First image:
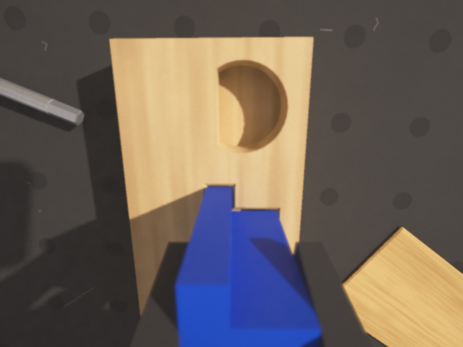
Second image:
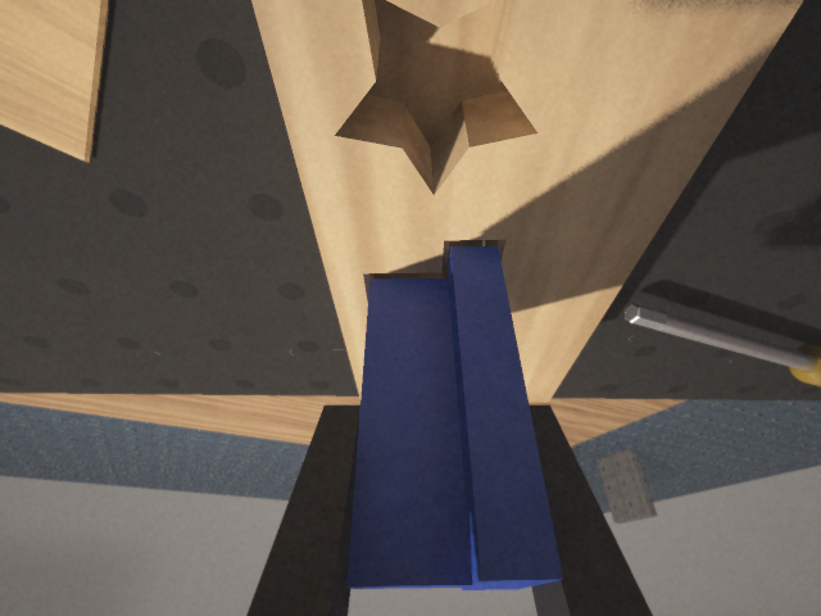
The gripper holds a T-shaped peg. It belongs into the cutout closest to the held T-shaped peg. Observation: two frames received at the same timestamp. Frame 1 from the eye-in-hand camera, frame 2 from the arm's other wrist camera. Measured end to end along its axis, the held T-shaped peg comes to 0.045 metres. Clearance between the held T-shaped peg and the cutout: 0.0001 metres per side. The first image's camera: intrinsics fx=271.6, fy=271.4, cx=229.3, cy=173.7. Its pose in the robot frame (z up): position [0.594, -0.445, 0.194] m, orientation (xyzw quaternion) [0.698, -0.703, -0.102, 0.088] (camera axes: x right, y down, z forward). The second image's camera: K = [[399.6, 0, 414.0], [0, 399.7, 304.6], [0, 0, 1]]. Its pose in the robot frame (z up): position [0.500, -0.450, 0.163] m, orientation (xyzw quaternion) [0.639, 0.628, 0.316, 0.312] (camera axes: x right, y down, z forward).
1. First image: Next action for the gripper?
It's lined up and straight, so slide it straight in.
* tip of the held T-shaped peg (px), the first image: (241, 219)
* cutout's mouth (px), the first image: (241, 219)
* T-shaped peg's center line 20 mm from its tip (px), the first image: (243, 255)
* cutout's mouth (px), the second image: (430, 288)
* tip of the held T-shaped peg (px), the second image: (430, 289)
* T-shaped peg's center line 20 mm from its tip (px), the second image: (434, 389)
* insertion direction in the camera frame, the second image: [-0.01, -0.80, 0.60]
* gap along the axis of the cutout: 0.2 mm
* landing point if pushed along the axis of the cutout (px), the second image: (430, 288)
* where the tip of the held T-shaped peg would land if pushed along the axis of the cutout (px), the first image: (241, 219)
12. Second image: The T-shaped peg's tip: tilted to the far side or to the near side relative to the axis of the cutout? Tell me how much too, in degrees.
0°
